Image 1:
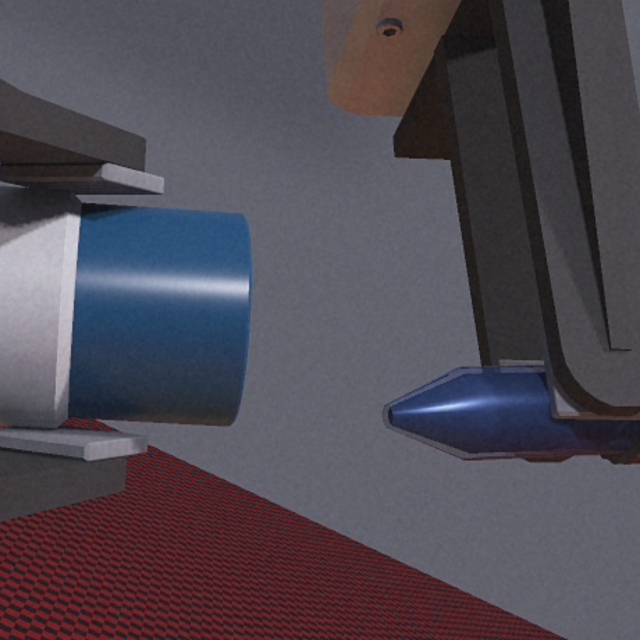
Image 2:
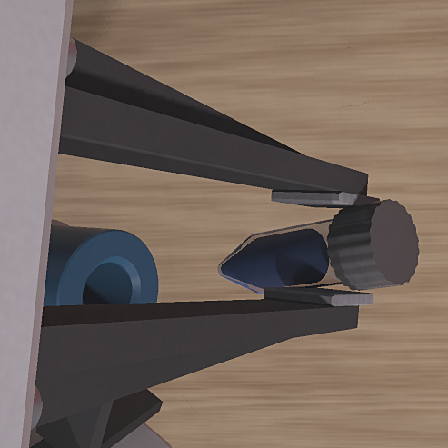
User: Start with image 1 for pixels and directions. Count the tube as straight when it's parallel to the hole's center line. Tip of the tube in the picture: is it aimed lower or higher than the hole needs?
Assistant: lower

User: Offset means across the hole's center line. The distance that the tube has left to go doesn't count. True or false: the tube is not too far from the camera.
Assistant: False

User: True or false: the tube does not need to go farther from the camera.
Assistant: True

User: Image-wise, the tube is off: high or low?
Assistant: Low

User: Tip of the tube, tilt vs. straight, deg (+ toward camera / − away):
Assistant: 12°

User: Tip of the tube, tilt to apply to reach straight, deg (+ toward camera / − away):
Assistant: -12°
